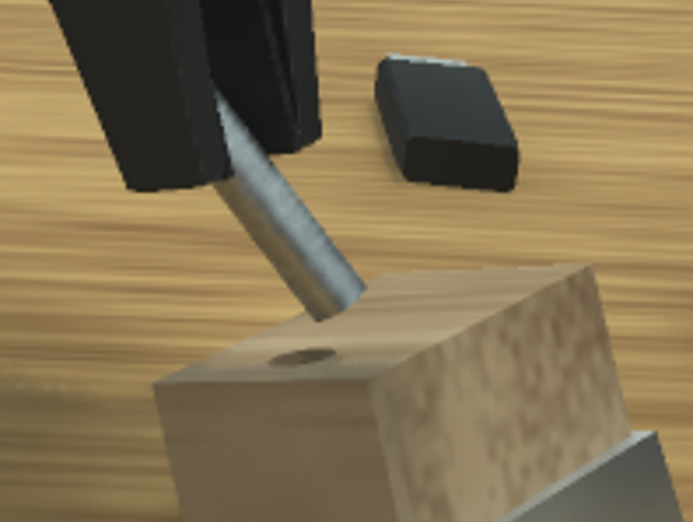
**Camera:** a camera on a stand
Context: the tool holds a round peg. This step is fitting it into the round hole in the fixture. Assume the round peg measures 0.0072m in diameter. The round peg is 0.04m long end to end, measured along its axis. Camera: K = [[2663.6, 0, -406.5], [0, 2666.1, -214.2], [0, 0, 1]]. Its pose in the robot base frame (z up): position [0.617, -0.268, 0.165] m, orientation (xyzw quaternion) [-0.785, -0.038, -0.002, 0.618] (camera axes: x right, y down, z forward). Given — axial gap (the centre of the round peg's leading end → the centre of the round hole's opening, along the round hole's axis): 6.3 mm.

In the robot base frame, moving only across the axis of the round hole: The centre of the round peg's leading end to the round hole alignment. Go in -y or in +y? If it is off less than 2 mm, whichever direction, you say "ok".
+y
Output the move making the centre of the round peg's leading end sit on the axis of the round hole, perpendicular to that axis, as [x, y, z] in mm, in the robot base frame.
[-4.6, 4.5, -2.6]
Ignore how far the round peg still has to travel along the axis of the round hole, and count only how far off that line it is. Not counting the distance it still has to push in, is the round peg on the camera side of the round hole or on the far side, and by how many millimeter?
On the camera side, 4.0 mm.
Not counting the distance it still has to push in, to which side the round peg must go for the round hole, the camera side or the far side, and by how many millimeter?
To the far side, 4.0 mm.
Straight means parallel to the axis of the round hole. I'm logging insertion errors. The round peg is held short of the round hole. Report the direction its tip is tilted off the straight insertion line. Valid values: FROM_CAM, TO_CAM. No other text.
FROM_CAM
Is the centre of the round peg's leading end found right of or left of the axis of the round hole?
Right
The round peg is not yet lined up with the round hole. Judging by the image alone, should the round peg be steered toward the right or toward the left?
Toward the left
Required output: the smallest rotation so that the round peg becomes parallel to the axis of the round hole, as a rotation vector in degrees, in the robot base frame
[-1, 24, -7]
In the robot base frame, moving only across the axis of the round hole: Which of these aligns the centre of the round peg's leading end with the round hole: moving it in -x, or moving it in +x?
-x
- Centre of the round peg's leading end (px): (339, 302)
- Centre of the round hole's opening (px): (301, 357)
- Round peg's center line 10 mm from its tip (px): (286, 232)
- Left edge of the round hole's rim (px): (267, 363)
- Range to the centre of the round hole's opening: 32.8 cm
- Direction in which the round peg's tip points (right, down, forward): [0.60, 0.80, -0.04]
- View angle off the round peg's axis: 74°
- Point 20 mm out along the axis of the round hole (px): (262, 188)
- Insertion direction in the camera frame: [0.21, 0.98, -0.05]
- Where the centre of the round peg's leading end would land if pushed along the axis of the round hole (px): (351, 356)
